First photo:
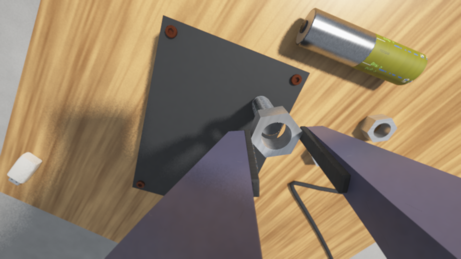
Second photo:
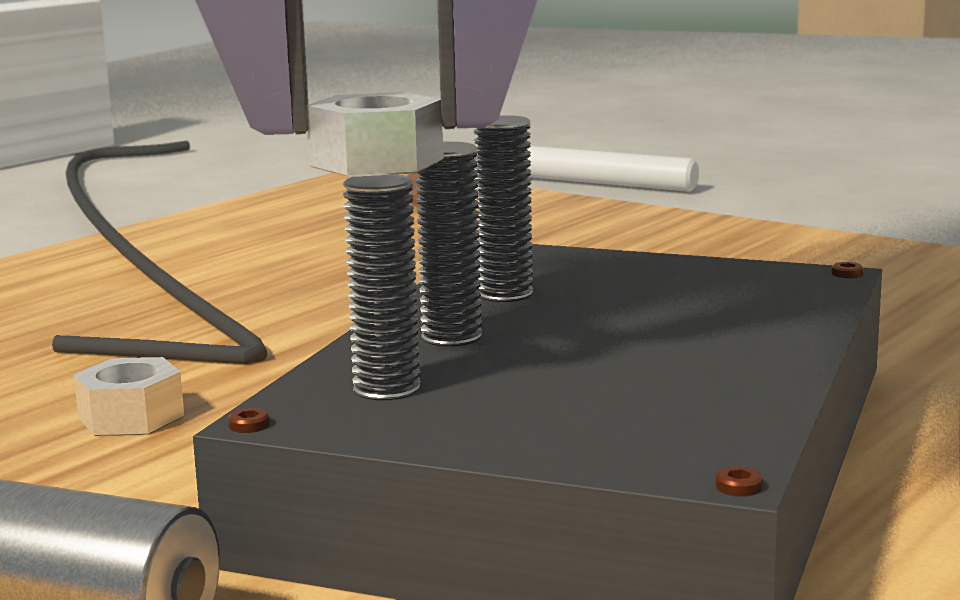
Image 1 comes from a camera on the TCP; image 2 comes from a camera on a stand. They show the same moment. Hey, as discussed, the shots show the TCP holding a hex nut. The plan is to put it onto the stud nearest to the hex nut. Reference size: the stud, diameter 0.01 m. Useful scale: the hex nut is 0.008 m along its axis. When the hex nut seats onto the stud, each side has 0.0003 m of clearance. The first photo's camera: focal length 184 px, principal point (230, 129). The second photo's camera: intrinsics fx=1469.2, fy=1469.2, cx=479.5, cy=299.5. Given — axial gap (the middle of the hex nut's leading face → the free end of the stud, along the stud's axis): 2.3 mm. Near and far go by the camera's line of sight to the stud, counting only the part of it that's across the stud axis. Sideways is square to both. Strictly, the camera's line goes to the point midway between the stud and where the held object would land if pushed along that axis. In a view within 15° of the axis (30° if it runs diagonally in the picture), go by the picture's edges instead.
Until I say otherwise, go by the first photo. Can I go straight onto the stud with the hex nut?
Yes. It's lined up and straight, so slide it straight on.
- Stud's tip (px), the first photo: (270, 124)
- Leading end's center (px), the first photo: (271, 127)
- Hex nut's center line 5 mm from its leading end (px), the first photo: (274, 132)
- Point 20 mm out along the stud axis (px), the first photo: (282, 149)
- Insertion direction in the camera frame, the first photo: [0.02, -0.40, 0.92]
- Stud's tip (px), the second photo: (377, 180)
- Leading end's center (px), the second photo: (376, 163)
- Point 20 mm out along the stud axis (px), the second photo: (371, 33)
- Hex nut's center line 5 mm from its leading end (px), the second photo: (375, 127)
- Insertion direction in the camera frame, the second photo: [0.02, 0.96, 0.29]
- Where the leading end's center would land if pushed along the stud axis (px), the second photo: (377, 180)
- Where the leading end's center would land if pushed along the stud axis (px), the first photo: (270, 124)
